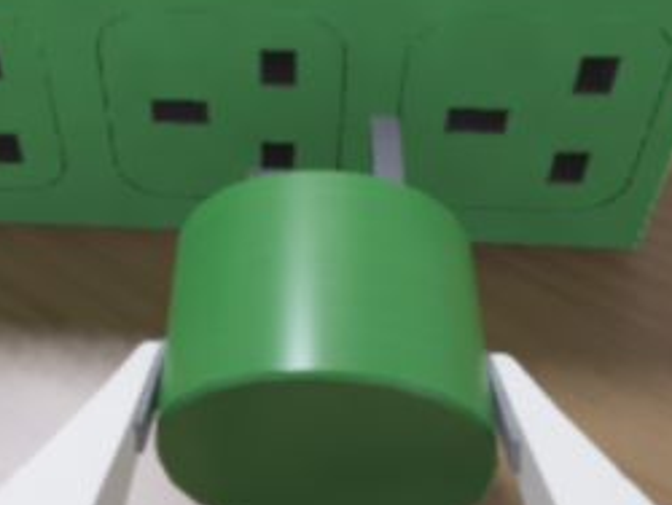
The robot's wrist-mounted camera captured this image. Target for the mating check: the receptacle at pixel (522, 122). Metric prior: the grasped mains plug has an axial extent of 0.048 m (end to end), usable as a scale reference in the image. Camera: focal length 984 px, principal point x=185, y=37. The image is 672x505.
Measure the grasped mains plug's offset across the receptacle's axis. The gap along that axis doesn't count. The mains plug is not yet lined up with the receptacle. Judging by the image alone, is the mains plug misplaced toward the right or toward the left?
Toward the left

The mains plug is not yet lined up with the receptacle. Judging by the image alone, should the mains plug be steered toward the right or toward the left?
Toward the right

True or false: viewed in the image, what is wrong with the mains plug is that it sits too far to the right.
False

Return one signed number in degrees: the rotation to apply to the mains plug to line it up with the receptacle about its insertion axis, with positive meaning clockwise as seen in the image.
2

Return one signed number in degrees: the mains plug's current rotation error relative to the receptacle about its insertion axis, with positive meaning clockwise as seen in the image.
-2

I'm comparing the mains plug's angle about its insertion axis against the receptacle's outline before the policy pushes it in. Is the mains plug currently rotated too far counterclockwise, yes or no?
Yes.
